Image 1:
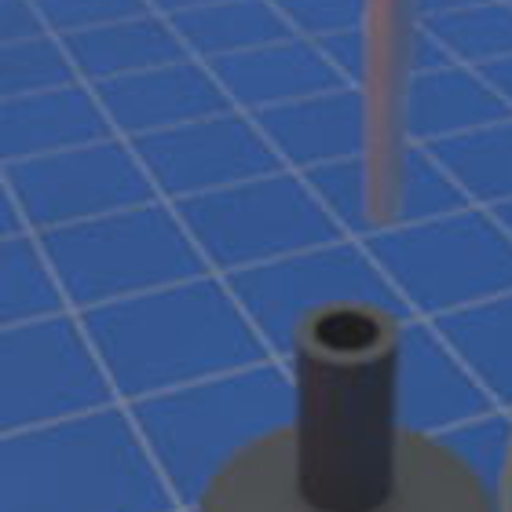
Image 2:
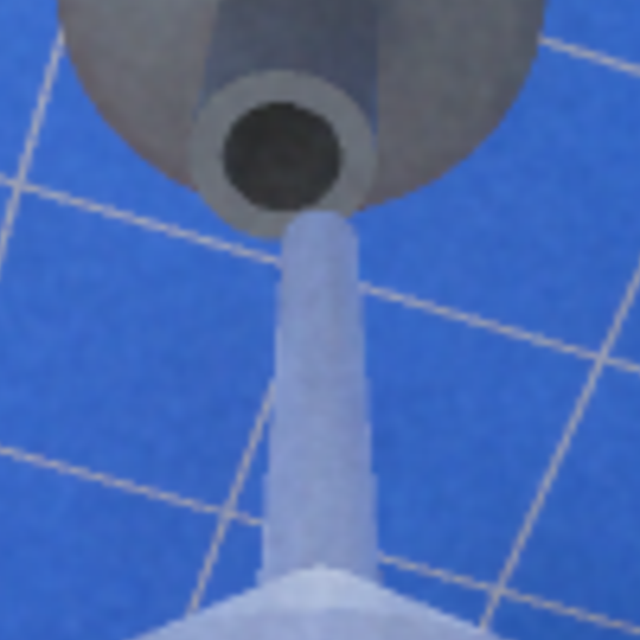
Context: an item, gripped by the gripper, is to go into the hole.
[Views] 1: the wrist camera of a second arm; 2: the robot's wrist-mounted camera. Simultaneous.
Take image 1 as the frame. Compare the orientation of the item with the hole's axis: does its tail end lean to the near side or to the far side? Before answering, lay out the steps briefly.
If it were straight, the item would be seen about 57° from end-on
It's seen about 55° from end-on
Its tail end leans 57 - 55 = 2° to the near side, so its leading end points to the far side
Answer: near side
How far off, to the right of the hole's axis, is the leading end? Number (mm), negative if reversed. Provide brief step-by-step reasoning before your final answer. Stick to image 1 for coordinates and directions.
Leading end at [382, 215], hole at [346, 331]
Gap along the axis ≈ 22.3 mm
Pushed straight in, it lands at [379, 334]
Its miss has a component of 32.2 px right
Scale that way ≈ 6.32 px/mm
Offset = 32.2 / 6.32 = 5.1 mm
Answer: 5.1
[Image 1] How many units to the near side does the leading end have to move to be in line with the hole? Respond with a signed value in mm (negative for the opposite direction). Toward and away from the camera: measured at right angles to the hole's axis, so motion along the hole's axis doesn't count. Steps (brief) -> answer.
Image 1: leading end at [382, 215], hole at [346, 331]
Image 2: leading end at [320, 242], hole at [282, 157]
Let g be the gap along the axis, d the offset away from image 1's camera, and s the offset to the right in image 1
s ≈ 5.1 mm
In image 1 it looks 17.4 mm out along the axis: 0.8 g + 0.6 d - 0.01 s = 17.4
In image 2 it looks 6.2 mm out along the axis: 0.42 g - 0.56 d - 0.71 s = 6.2
Solving: g = 22.4 mm, d = -0.8 mm
Answer: -0.8
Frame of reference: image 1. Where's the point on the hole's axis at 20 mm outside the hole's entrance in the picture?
[348, 225]
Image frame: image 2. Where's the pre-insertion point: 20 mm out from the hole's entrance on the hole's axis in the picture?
[270, 264]
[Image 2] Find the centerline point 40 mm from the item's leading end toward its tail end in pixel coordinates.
[320, 561]
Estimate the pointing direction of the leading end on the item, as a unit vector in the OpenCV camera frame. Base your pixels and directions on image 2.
[0.00, -0.46, 0.89]
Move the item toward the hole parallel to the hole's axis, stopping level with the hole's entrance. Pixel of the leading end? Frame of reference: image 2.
[327, 125]
